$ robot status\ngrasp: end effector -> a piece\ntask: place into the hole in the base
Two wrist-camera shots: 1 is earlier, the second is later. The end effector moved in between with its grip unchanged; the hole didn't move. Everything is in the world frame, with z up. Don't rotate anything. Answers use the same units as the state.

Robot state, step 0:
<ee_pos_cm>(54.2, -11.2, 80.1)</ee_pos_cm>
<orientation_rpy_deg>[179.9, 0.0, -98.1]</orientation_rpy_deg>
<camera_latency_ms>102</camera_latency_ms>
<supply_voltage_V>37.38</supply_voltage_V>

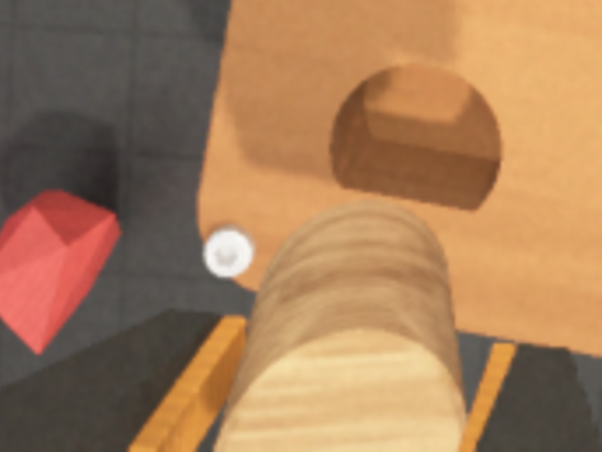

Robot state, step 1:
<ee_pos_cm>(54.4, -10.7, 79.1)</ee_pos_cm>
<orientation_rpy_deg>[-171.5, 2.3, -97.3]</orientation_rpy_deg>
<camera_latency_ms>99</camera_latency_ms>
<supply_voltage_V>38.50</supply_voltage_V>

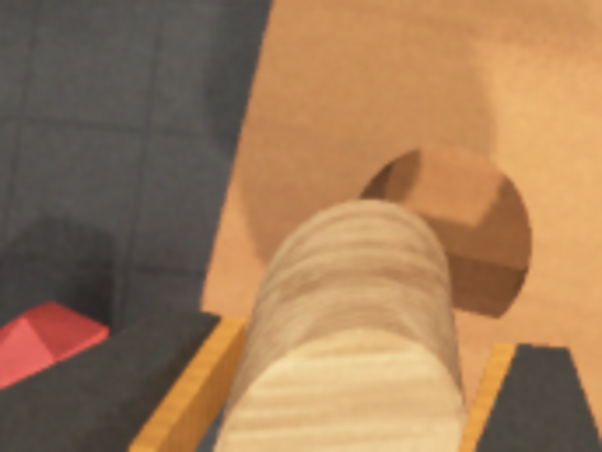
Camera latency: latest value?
99 ms
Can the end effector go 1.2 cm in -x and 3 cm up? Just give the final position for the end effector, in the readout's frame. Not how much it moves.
(53.2, -10.7, 82.1)
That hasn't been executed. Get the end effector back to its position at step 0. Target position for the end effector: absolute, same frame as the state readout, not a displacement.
(54.2, -11.2, 80.1)
